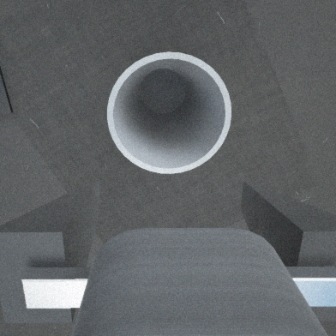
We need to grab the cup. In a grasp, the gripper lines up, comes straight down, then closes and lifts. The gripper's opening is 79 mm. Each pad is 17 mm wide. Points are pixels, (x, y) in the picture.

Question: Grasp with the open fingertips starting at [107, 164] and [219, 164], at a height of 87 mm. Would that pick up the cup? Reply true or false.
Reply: false
